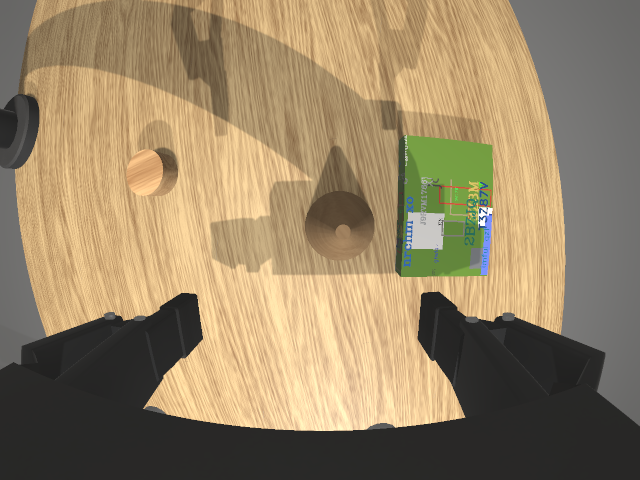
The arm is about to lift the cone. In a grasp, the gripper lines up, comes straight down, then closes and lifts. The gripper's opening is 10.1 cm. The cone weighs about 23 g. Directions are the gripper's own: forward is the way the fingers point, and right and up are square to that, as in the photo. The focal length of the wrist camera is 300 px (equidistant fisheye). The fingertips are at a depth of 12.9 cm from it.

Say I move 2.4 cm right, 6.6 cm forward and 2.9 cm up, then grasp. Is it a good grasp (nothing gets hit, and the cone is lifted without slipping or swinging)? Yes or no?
Yes

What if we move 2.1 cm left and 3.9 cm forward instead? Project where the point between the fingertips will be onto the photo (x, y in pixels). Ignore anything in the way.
[274, 295]
